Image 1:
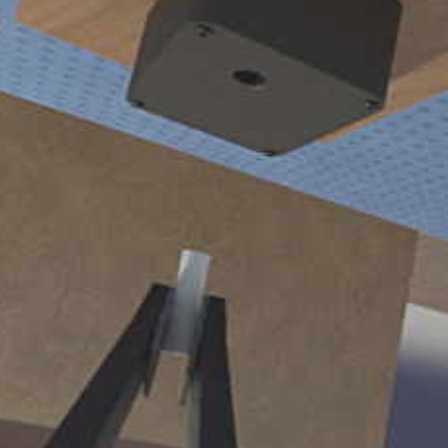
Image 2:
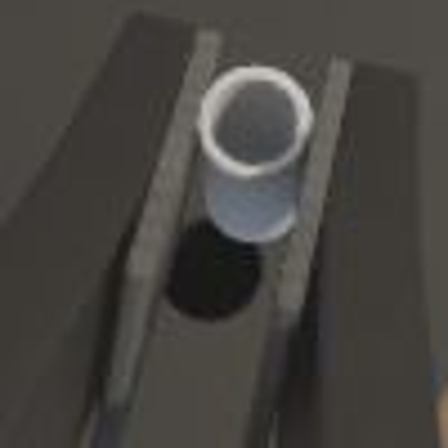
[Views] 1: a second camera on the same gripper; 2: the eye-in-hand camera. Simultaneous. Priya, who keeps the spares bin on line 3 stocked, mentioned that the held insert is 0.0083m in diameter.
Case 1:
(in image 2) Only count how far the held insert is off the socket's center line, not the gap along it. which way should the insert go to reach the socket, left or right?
left

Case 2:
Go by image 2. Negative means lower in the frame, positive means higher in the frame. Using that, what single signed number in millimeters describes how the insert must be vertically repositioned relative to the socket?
+1.3 mm

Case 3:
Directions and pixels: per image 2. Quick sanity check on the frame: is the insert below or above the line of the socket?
Below
